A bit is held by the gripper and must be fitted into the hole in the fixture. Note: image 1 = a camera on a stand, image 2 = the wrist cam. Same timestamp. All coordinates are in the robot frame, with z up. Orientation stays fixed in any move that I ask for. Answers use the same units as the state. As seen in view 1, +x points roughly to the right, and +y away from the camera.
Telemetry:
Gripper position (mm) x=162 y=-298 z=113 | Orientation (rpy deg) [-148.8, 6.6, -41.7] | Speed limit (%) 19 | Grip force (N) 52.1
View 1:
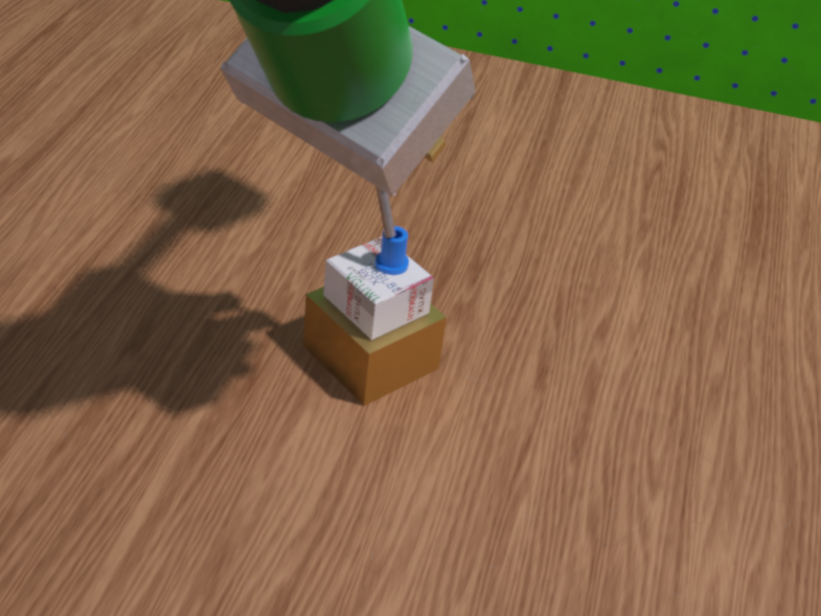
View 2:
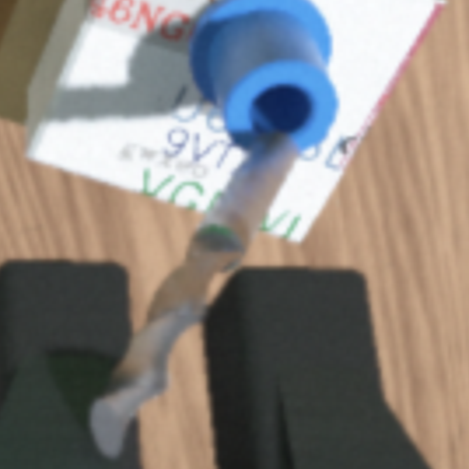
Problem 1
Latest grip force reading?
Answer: 52.1 N
